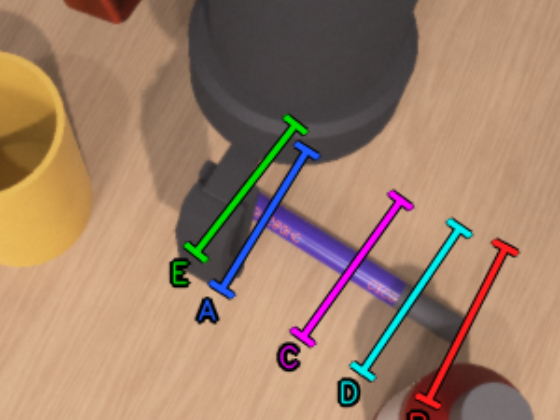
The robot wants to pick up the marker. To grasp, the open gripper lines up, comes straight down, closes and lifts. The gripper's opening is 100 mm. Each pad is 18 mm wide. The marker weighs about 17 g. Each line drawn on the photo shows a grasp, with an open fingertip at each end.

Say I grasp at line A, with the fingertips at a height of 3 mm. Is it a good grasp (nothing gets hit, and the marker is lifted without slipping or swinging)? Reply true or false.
true
